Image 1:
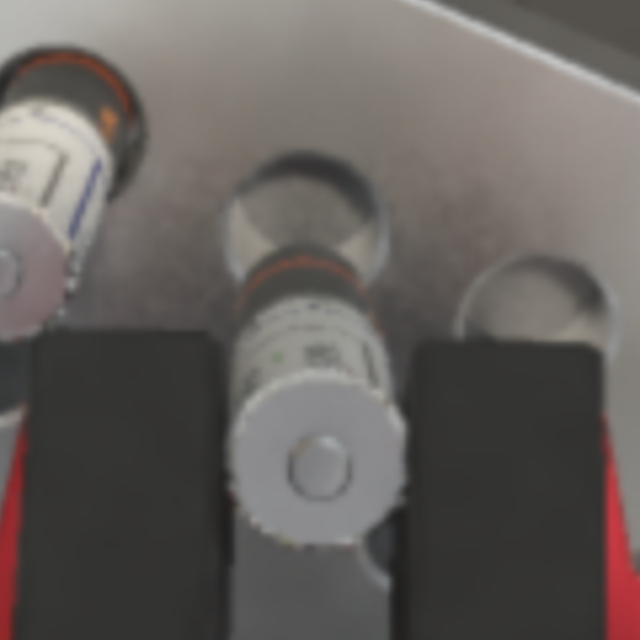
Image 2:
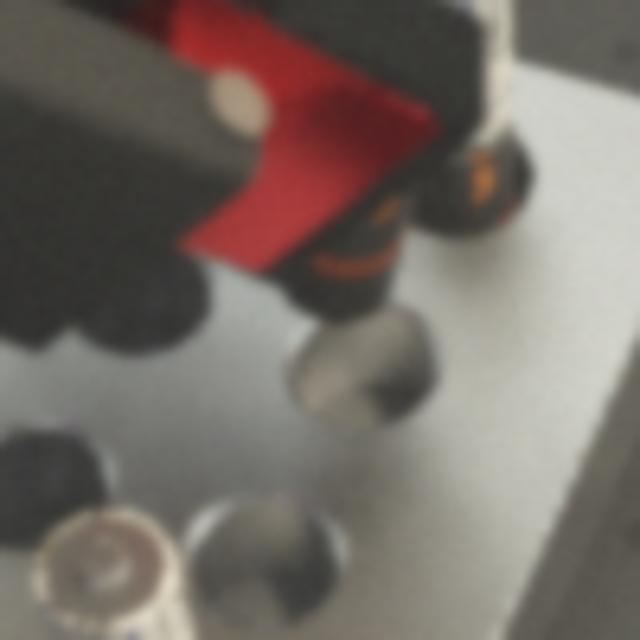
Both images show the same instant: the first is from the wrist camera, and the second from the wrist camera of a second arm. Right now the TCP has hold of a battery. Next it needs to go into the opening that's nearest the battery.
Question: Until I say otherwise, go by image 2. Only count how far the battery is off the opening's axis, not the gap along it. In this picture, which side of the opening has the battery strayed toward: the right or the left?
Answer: It has strayed toward the left.

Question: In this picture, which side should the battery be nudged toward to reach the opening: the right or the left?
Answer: It should be nudged toward the right.

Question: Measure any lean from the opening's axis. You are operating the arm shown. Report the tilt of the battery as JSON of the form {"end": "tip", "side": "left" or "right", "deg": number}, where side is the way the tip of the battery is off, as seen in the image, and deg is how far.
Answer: {"end": "tip", "side": "left", "deg": 10}

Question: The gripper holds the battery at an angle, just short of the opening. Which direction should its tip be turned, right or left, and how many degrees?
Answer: Right, 10 degrees
